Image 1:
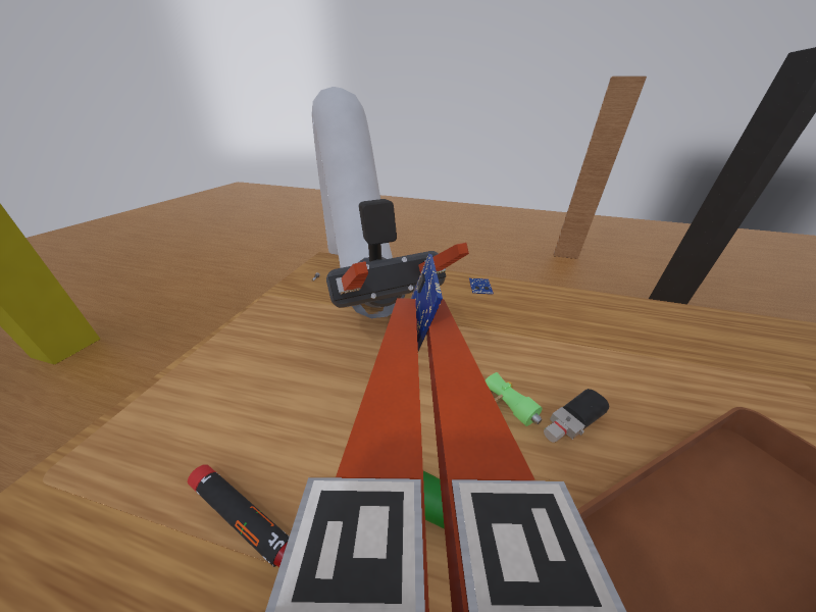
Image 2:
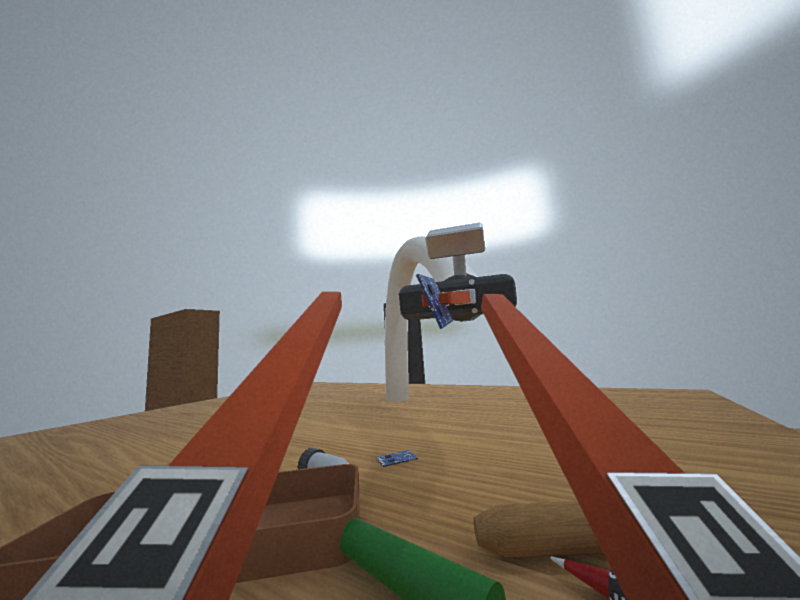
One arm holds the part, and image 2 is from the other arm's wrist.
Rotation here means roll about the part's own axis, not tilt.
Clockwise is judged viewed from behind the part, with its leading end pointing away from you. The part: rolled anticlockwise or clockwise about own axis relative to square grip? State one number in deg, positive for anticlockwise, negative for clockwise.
-19
